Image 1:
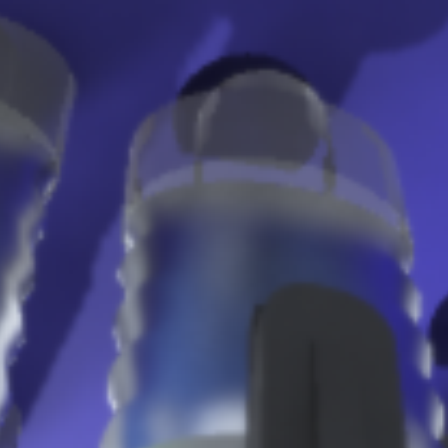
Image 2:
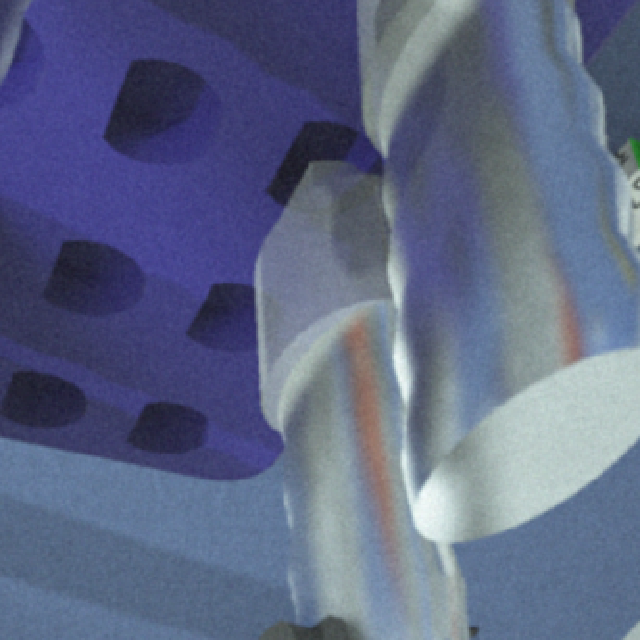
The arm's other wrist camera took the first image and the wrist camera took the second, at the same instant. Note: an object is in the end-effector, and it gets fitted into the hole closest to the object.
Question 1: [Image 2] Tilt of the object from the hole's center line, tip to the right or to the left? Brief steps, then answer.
Tip at [322, 199]
50 mm back along its center line: [367, 569]
If it were straight, that would be at [325, 562]
The difference has a component of 42.4 px to the right
At about 10.42 px/mm, that's 42.4 / 10.42 = 4.1 mm
Its back end leans asin(4.1 / 50) = 5° that way, so its tip points to the left
So: left
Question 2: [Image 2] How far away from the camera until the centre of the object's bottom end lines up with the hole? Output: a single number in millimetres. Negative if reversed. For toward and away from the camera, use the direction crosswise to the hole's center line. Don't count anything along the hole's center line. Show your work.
Image 2: tip at [322, 199], hole at [320, 170]
Image 1: tip at [262, 131], hole at [247, 121]
Let g be the gap along the axis, d the offset away from image 2's camera, and s the offset to the right in image 2
s ≈ 0.3 mm
In image 2 it looks 3.7 mm out along the axis: 0.67 g + 0.75 d = 3.7
In image 1 it looks 1.6 mm across the axis (right is positive): 0.96 d - 0.27 s = 1.6
Solving: g = 3.6 mm, d = 1.8 mm
So: -1.8
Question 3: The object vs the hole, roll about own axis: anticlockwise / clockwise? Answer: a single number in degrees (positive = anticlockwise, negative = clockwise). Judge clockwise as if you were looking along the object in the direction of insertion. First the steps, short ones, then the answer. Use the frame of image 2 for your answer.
Across its tip, its midline runs from [283, 190] to [360, 208]
Matched to the hole, that would run from [284, 189] to [359, 209]
So it's rolled about 1° anticlockwise
So: 1
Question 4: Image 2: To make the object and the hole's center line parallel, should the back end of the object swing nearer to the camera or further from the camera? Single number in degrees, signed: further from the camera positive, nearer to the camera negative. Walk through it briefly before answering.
Tip at [322, 199]
50 mm back along its center line: [367, 569]
If it were straight, that would be at [325, 562]
The difference has a component of 9.7 px further from the camera
At about 4.65 px/mm, that's 9.7 / 4.65 = 2.1 mm
Its back end leans asin(2.1 / 50) = 2° that way, so its tip points nearer to the camera
So: -2
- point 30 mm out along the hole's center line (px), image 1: [245, 267]
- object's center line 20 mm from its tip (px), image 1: [266, 209]
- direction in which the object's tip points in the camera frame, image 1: [-0.03, -0.27, 0.96]
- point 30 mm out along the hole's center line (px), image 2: [321, 353]
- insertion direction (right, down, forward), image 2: [-0.05, -0.75, 0.66]
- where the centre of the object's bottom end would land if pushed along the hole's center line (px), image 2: [322, 180]
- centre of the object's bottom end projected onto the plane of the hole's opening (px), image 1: [262, 116]
